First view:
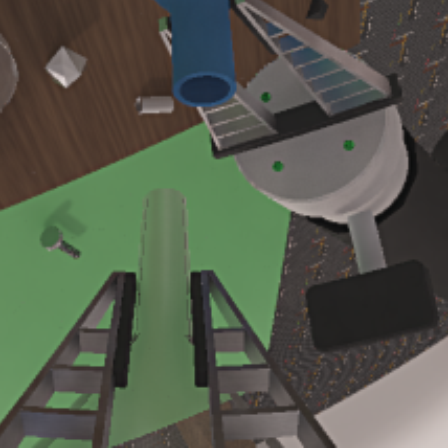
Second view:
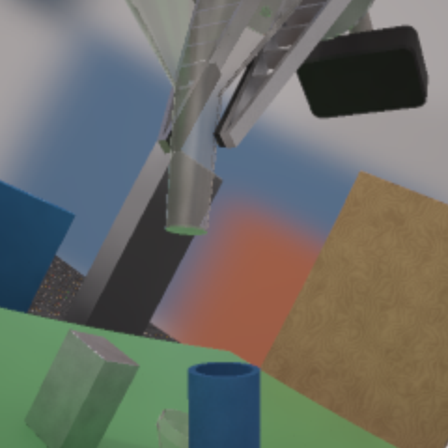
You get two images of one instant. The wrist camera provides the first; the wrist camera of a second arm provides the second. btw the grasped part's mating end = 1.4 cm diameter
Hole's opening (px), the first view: (204,90)
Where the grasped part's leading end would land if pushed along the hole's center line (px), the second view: (186,363)
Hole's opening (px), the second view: (224,369)
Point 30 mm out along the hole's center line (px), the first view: (210,180)
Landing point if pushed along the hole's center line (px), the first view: (163,89)
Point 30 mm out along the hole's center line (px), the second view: (224,254)

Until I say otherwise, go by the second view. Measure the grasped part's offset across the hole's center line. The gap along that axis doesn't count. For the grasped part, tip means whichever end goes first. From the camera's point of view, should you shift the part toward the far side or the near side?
The near side

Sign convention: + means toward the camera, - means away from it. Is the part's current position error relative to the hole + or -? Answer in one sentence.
The error is -.
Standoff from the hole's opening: 36.1 mm
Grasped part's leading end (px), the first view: (165,200)
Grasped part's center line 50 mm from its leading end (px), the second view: (201,62)
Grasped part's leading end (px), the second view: (186,231)

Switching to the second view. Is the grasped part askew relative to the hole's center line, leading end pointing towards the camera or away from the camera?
Towards

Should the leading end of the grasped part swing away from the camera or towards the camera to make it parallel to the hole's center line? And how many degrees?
Away, 10 degrees
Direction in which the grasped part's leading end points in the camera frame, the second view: [-0.06, 0.95, -0.31]

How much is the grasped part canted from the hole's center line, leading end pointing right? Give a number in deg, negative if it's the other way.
-4

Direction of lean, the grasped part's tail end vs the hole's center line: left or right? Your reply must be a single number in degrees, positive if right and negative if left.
+4

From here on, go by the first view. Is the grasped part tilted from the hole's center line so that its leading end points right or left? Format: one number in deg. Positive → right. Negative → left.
+1
